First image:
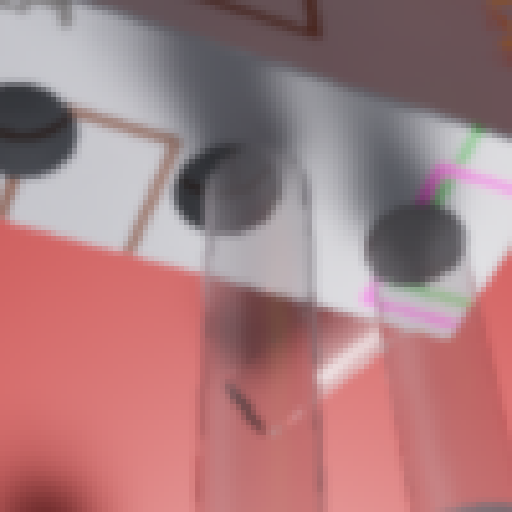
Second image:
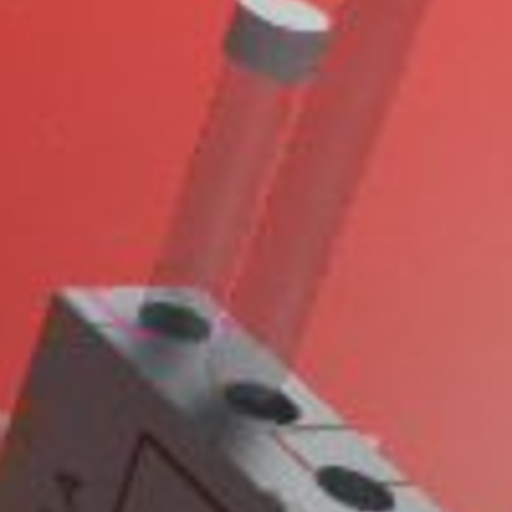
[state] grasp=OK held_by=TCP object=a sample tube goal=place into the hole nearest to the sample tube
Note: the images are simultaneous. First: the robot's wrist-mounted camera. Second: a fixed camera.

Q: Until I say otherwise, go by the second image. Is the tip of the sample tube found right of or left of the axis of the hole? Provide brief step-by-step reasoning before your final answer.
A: Tip at x=242, y=380, hole at x=261, y=402
Gap along the axis ≈ 2.6 mm
Pushed straight in, it lands at x=237, y=394
Its miss has a component of 25.7 px left
Scale that way ≈ 6.12 px/mm
Offset = 25.7 / 6.12 = 4.2 mm
=> Left
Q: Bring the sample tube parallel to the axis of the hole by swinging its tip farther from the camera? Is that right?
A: No
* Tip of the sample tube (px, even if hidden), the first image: x=258, y=190
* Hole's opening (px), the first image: x=226, y=191
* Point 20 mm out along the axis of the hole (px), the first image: x=238, y=303
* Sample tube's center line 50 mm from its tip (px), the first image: x=259, y=450
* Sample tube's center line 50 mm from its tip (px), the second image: x=334, y=135
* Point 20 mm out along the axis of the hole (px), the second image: x=299, y=298
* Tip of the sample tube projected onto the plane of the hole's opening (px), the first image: x=257, y=176
